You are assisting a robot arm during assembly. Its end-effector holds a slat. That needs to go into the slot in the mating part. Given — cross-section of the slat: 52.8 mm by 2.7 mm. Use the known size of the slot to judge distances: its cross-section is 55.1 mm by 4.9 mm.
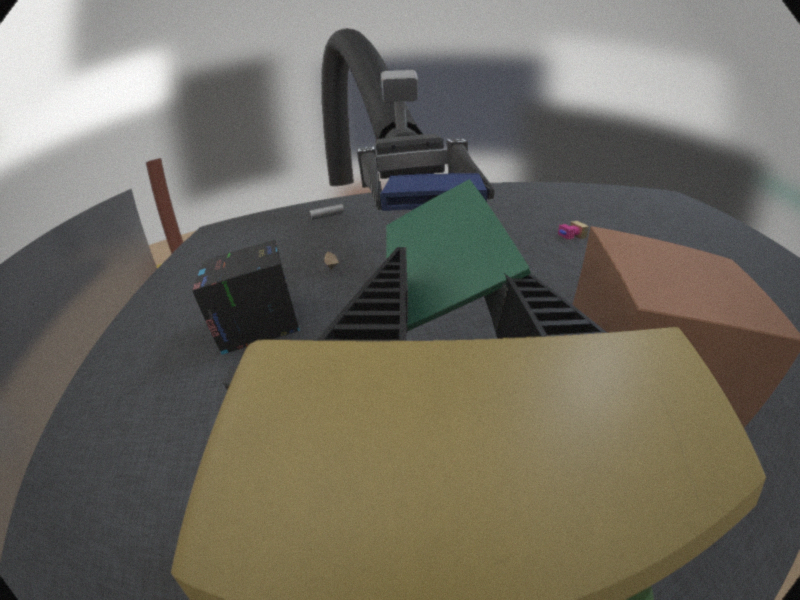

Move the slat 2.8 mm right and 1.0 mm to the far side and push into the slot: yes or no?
No. Swing the slat's tail end 9° left and 3° to the near side, pivoting on its tip. Roll it 26° clockwise, as seen from its tail end. Then make that move, and guide it straight in.

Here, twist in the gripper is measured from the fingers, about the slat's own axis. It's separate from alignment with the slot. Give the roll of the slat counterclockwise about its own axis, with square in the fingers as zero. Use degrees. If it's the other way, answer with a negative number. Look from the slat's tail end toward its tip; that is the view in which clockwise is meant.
+32

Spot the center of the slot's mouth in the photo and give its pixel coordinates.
(433, 199)

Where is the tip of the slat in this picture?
(428, 203)

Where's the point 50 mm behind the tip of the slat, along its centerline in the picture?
(442, 253)

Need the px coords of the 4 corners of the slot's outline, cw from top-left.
(386, 198), (481, 195), (481, 203), (387, 205)

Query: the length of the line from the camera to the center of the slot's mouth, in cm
17.7 cm

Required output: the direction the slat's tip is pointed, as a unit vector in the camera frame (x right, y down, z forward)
[-0.04, -0.66, 0.75]

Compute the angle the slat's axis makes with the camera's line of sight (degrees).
25°

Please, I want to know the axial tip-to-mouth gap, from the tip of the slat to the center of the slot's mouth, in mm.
10.1 mm

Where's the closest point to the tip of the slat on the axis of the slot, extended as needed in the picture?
(433, 206)

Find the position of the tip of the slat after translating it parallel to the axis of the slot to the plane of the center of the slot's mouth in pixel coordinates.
(428, 197)

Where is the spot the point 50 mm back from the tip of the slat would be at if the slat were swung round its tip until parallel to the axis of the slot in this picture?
(423, 247)
